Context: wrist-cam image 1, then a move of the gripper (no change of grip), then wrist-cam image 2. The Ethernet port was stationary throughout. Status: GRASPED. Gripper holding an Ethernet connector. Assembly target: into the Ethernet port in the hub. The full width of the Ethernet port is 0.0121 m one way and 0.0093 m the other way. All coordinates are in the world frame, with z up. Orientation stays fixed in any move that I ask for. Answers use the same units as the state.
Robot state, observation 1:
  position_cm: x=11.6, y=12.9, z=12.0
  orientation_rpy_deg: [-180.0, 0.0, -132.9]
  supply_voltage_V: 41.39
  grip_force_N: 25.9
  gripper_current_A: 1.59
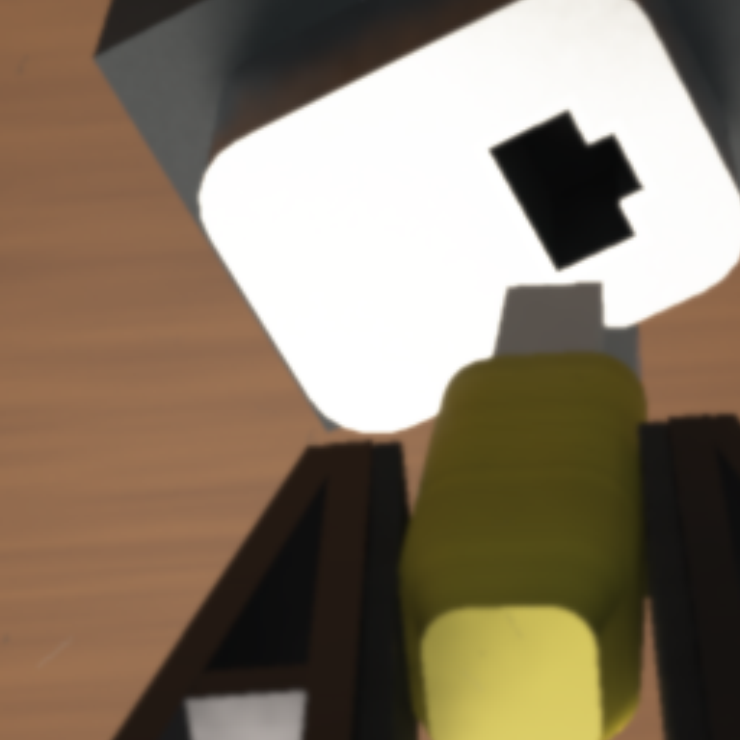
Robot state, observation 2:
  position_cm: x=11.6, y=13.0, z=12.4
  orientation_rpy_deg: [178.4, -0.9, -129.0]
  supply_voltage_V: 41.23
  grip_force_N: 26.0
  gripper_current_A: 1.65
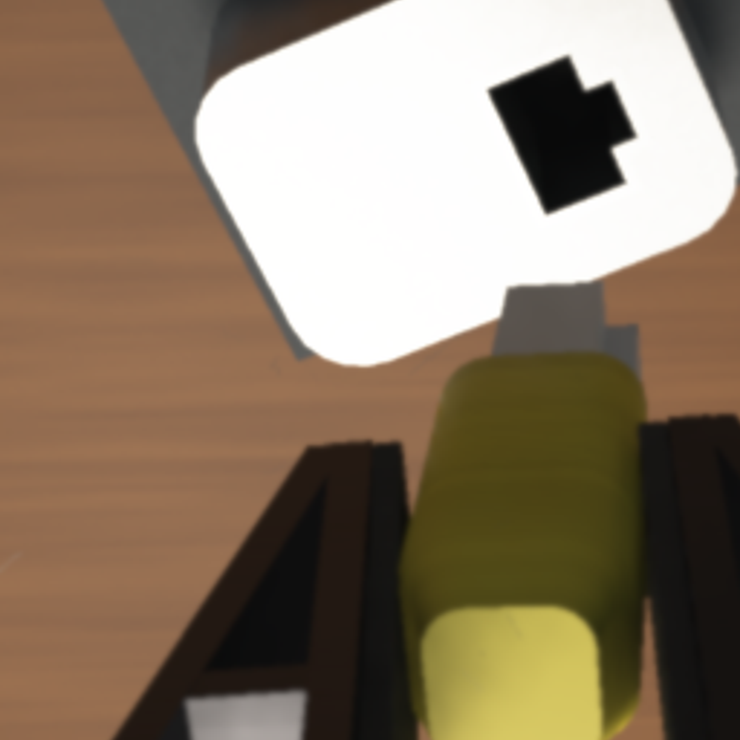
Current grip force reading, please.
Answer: 26.0 N
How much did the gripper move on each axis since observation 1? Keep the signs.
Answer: x=0.0, y=0.1, z=0.4
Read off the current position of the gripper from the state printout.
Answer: x=11.6, y=13.0, z=12.4
